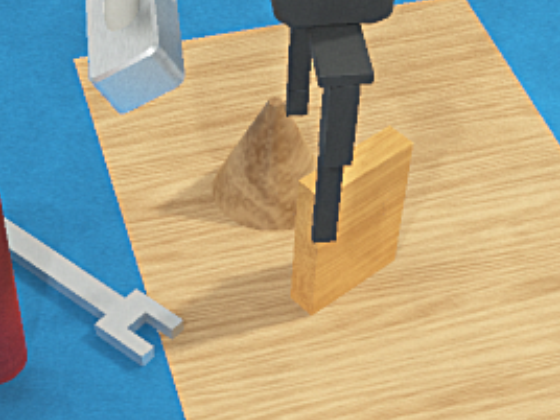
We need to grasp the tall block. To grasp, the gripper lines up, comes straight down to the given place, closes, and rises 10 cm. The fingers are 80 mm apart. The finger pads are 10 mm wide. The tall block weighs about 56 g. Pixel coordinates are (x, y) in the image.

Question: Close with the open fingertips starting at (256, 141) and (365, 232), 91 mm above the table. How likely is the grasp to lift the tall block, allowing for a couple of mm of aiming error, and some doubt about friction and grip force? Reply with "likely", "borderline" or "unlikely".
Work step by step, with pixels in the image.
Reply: Way in: clear.
Between the pads: nothing. They close 3 mm short of it.
Answer: unlikely
